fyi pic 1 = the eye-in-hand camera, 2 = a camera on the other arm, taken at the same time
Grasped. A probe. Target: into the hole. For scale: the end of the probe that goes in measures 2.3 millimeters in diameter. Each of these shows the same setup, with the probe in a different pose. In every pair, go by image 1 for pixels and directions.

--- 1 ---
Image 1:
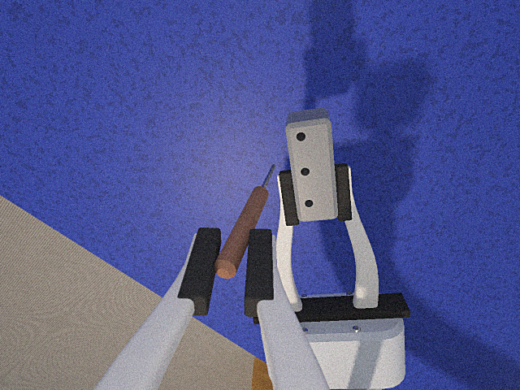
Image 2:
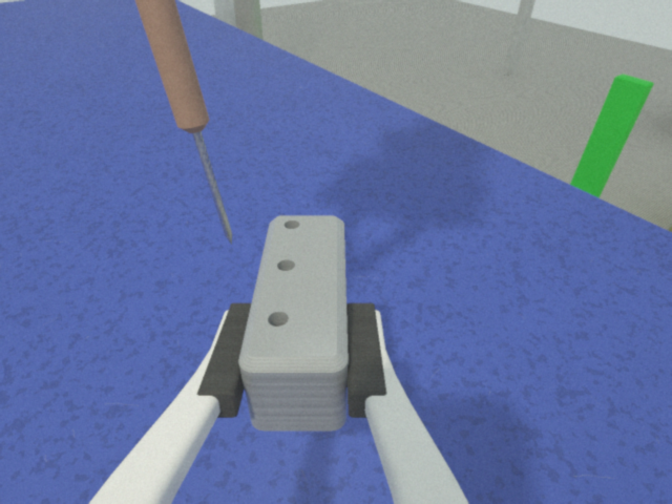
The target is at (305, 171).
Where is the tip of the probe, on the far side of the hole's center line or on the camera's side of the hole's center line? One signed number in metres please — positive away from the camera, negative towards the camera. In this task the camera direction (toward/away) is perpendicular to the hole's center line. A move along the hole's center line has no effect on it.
-0.0048

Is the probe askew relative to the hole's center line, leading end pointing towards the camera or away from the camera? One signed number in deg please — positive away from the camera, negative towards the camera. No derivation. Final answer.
0

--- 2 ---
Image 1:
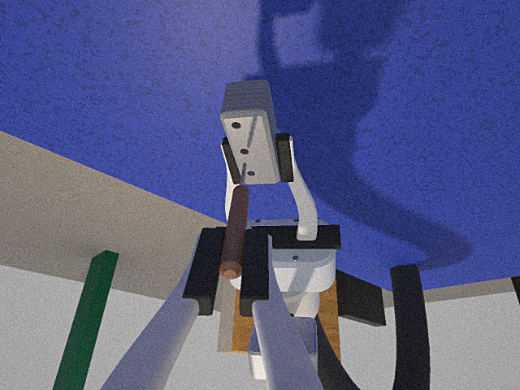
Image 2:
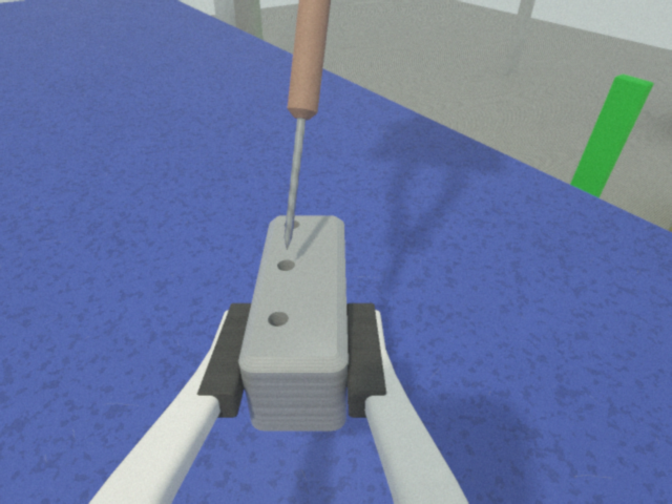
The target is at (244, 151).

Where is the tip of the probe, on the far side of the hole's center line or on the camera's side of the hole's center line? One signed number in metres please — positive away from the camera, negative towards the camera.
0.0014

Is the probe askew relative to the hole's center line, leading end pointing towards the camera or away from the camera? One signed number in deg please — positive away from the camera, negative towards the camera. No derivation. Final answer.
29

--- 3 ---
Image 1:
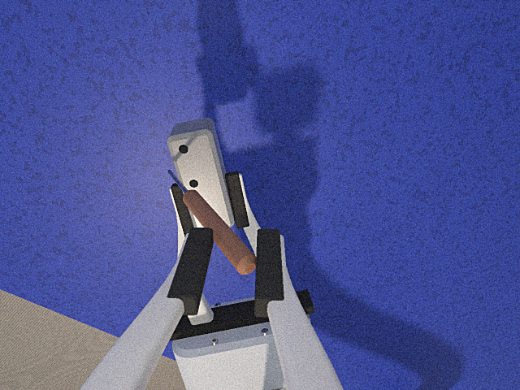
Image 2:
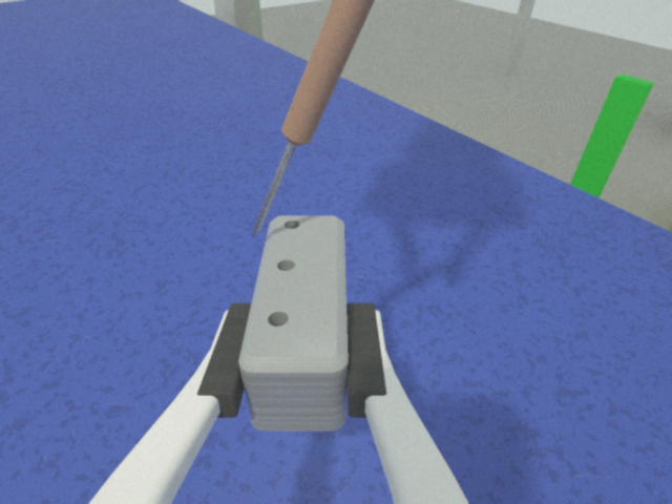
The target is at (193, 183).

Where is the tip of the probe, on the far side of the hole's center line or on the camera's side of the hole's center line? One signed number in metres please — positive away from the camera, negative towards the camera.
-0.0049

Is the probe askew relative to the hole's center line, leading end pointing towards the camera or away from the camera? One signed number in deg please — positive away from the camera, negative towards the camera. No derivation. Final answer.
9
